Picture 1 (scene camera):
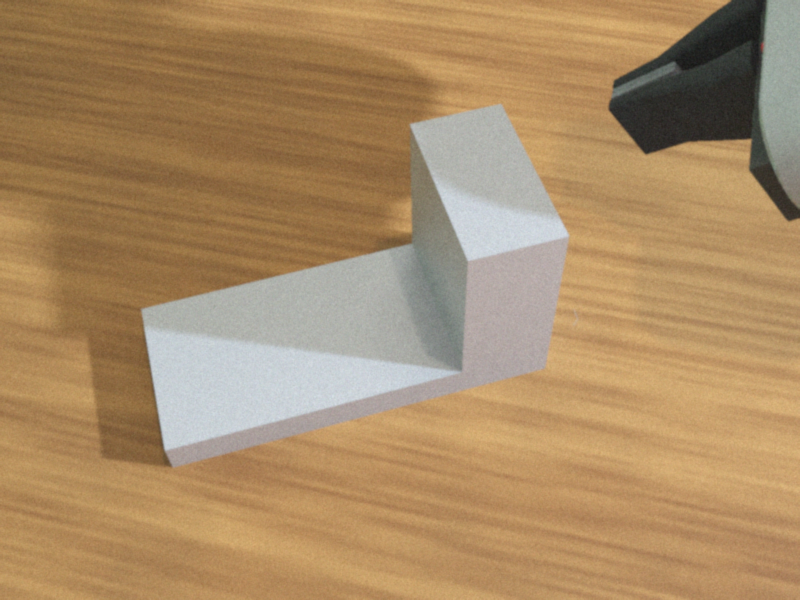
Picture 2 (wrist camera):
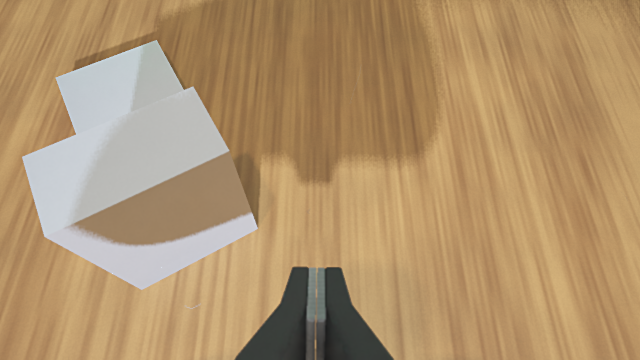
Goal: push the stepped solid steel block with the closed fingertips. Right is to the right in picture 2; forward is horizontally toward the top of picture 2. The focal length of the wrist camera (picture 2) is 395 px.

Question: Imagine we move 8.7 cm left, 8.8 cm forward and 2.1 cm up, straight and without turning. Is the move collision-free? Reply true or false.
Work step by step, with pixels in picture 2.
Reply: Path of the gripper's tip: [316, 298] to [75, 33]
Height above the table: 4.5 cm to 6.6 cm
After 3.9 cm, a finger hits the stepped solid steel block at [208, 174].
Answer: false
